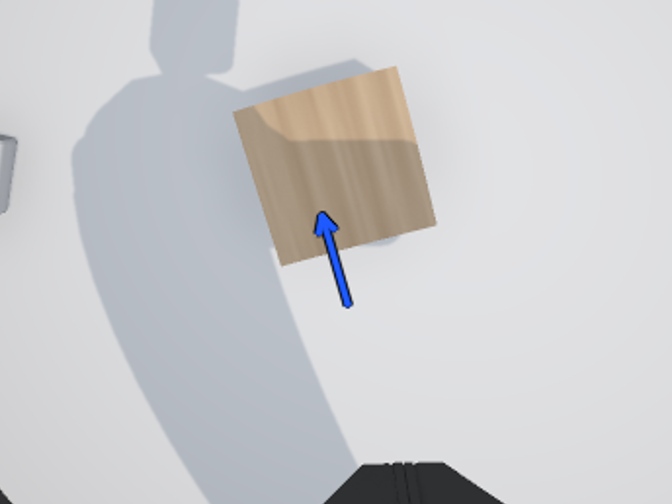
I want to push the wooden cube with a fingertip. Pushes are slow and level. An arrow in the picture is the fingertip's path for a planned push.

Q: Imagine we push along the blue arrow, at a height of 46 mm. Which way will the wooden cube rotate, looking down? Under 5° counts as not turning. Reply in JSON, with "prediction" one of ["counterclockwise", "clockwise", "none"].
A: {"prediction": "clockwise"}
